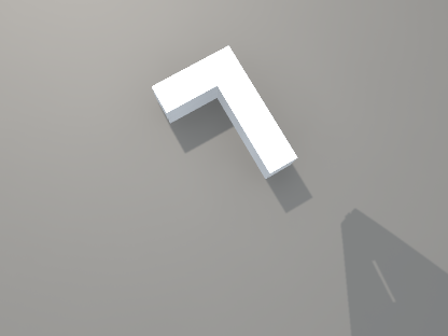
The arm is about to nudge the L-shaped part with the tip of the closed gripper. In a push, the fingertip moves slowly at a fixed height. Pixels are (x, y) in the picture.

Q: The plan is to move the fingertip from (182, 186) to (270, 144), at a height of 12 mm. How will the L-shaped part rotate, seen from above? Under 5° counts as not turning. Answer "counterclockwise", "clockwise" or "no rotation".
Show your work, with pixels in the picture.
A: In the picture, it goes mostly right.
The center of mass is at (228, 106).
The push's line passes below the center of mass.
Pushing right, below the center of mass, turns it counterclockwise.
Answer: counterclockwise
